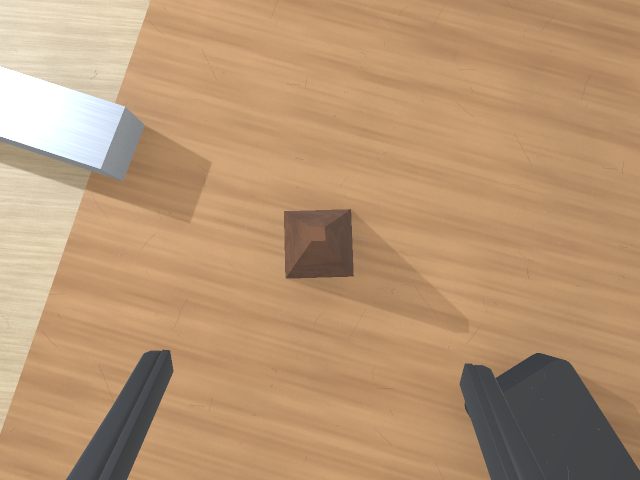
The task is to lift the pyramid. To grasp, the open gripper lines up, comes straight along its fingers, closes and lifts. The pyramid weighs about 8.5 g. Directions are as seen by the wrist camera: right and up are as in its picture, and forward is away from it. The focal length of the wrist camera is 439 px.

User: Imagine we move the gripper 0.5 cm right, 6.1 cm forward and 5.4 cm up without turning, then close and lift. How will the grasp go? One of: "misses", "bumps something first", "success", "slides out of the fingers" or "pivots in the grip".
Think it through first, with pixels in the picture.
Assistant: Open fingertips: [232, 191] and [425, 199]
Their height above the table: 2.5 cm
Way in: clear.
Between the pads: nothing. They close 0.2 cm to the side of it.
Answer: misses

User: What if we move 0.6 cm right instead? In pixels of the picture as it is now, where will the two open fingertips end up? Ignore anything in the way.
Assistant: [194, 360] and [483, 373]

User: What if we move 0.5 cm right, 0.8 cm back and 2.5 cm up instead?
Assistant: [180, 270] and [489, 284]

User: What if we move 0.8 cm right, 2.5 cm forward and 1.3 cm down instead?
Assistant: [222, 377] and [462, 388]

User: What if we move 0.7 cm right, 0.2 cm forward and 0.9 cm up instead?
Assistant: [200, 327] and [484, 339]

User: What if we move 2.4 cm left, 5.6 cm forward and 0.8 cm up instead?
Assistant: [158, 303] and [356, 311]

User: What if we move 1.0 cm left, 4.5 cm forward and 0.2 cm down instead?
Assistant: [185, 333] and [395, 342]

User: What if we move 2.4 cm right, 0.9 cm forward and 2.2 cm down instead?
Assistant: [264, 424] and [534, 437]
